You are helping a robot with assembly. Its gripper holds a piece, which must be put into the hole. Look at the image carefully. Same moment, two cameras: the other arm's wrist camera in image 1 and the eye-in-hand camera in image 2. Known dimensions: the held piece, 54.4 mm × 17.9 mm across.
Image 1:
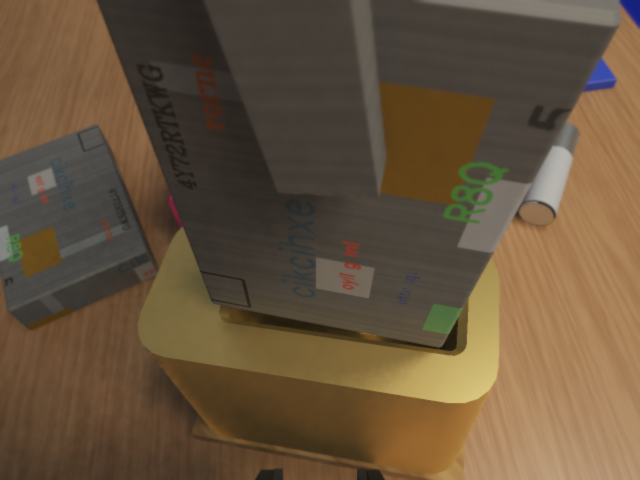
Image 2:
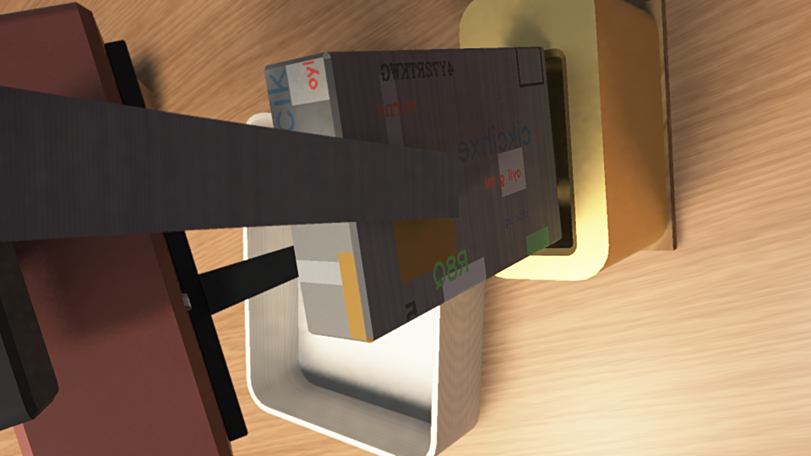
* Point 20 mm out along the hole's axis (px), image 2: (503, 158)
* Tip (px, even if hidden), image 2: (526, 147)
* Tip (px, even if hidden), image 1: (331, 292)
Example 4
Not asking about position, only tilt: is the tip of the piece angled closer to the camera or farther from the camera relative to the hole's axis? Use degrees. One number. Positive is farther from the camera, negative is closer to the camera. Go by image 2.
-2.9
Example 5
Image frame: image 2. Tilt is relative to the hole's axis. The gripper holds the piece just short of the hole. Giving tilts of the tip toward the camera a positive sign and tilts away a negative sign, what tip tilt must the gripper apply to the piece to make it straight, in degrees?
-2.9°
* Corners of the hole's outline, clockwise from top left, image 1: (246, 252), (461, 278), (457, 348), (225, 315)
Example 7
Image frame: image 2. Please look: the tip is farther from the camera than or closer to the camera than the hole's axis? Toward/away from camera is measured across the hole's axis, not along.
Farther
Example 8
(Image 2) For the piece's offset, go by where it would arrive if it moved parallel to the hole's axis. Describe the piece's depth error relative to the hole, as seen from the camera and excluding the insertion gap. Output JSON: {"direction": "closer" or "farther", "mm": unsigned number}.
{"direction": "farther", "mm": 1}
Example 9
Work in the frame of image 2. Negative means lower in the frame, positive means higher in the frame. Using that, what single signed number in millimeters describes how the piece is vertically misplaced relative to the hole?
+3 mm
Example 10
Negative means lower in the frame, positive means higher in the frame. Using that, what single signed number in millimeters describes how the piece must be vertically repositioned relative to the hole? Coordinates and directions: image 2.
-3 mm
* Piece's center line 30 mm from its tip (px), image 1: (334, 223)
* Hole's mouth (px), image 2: (534, 156)
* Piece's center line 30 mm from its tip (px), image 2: (470, 162)
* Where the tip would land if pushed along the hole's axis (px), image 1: (331, 299)
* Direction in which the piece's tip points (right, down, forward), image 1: [-0.01, 0.53, 0.85]
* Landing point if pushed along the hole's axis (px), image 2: (530, 146)
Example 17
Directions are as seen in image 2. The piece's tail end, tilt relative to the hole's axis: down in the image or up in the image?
Down
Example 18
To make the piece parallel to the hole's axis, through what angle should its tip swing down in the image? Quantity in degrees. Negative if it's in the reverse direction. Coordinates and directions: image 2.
+5.7
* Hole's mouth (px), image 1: (343, 296)
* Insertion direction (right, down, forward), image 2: [0.58, -0.12, 0.81]
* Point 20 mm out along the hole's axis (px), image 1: (339, 250)
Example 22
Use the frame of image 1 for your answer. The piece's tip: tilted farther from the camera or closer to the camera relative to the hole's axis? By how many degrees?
Farther, 4.4°
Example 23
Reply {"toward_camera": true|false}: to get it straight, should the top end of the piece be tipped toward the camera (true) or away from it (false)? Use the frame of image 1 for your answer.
{"toward_camera": false}
